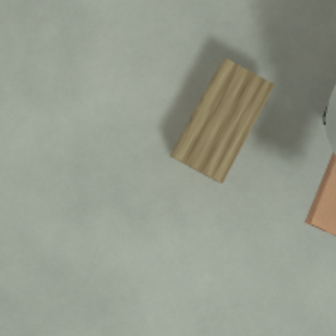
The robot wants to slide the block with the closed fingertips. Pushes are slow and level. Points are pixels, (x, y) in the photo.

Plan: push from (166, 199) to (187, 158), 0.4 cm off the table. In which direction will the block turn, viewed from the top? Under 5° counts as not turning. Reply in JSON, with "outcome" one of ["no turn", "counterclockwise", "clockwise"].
{"outcome": "no turn"}
